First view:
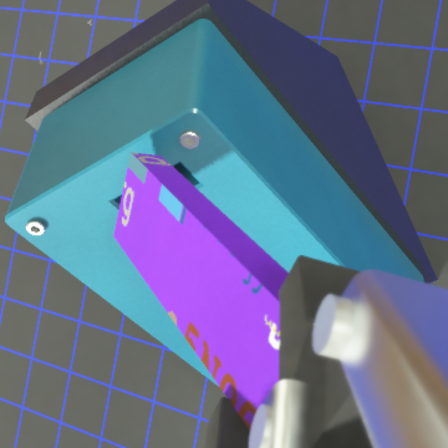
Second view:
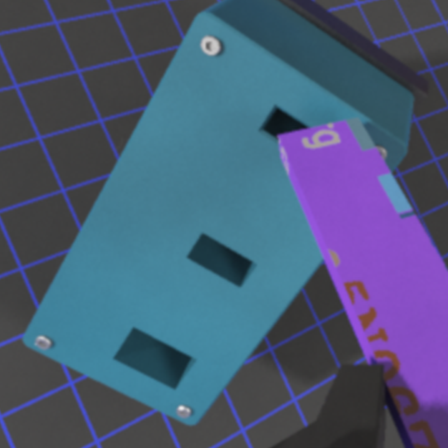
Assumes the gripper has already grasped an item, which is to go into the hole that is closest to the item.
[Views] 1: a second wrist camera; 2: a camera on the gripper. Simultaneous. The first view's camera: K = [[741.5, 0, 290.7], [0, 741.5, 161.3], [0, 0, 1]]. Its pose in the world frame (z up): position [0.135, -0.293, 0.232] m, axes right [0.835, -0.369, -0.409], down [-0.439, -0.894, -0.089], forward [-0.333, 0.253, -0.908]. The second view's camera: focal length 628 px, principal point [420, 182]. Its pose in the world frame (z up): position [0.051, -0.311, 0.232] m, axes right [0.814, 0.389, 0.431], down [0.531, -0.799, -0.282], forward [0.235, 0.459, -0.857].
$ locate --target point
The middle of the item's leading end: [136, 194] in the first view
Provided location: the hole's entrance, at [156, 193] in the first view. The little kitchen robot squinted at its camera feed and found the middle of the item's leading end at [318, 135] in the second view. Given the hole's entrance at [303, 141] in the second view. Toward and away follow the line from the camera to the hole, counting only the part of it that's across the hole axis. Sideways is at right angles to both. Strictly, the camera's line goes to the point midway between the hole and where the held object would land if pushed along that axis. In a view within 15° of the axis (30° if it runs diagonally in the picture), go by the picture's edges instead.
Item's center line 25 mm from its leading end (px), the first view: [180, 246]
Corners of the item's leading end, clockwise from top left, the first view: [132, 154], [155, 157], [139, 233], [116, 231]
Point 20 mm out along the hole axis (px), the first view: [144, 265]
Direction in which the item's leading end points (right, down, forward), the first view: [-0.47, -0.31, 0.83]
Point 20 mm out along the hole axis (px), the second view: [283, 181]
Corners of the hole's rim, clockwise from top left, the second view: [276, 107], [345, 151], [329, 173], [261, 130]
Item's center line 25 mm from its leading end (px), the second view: [360, 218]
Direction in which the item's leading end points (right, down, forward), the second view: [-0.41, -0.66, 0.63]
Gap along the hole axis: 7 mm
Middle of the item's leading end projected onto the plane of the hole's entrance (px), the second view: [324, 122]
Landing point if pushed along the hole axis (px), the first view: [140, 170]
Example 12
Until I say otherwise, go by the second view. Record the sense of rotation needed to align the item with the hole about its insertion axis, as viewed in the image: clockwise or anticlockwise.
clockwise
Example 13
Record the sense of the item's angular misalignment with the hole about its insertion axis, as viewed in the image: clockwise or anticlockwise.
anticlockwise
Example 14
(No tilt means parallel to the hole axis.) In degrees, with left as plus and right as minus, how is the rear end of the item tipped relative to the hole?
-32°
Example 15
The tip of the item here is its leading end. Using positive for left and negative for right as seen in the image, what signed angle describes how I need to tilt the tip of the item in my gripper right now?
-32°
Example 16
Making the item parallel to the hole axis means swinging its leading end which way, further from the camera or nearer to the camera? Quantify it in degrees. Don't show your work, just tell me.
Further, 4°
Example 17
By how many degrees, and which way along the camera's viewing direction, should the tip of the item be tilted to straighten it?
4° away from the camera
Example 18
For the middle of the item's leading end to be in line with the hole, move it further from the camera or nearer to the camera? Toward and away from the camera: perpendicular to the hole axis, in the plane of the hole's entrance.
Further
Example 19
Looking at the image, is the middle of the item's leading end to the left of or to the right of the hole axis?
Right
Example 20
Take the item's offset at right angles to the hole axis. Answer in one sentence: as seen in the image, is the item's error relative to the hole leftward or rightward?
Its error is rightward.
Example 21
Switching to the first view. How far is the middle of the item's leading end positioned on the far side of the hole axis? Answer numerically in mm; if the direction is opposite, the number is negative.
-6
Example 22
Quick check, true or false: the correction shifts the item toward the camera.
False
